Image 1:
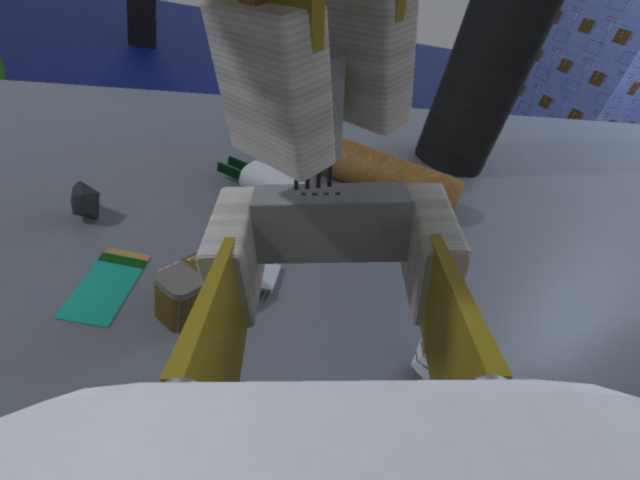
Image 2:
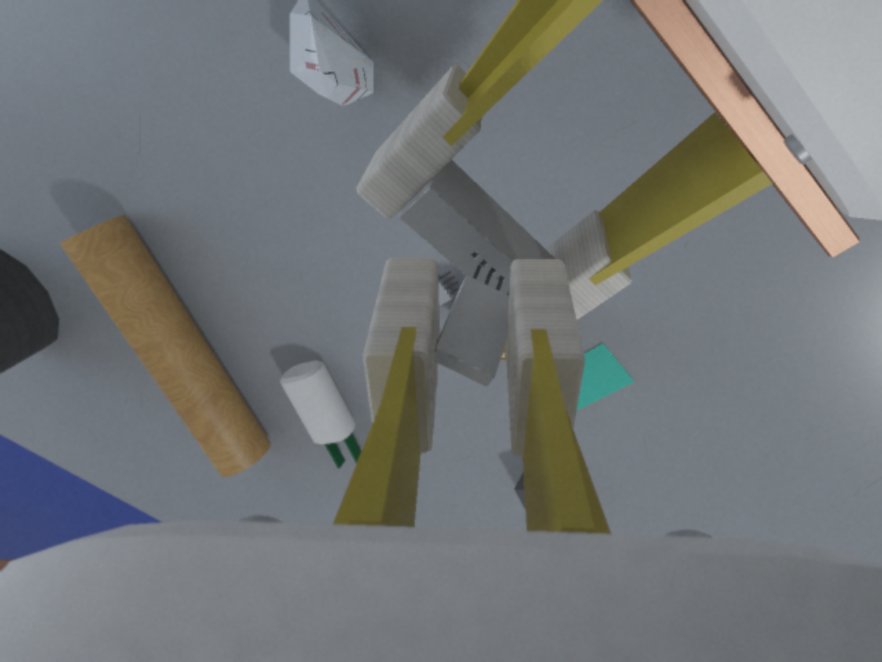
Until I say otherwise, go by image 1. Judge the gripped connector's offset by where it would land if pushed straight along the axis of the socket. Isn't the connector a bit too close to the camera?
Yes

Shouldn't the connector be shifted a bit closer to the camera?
No

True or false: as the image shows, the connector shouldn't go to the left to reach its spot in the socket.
True

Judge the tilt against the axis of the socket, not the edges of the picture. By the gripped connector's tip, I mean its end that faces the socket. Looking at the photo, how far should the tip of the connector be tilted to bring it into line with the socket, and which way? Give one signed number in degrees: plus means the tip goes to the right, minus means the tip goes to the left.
3.5°

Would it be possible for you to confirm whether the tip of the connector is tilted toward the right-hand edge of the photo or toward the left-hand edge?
It is tilted toward the left-hand edge.

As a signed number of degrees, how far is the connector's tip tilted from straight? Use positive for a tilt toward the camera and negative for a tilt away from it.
+8.2°

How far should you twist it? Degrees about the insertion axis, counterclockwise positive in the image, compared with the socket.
-20.9

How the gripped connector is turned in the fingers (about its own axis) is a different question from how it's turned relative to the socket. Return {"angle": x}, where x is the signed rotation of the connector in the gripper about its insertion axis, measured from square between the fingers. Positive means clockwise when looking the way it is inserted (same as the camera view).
{"angle": 22.2}

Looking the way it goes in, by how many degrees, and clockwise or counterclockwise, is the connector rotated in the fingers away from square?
It's rotated 22.2° clockwise away from square.

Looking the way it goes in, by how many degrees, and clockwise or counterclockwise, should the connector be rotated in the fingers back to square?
It should be rotated 22.2° counterclockwise back to square.
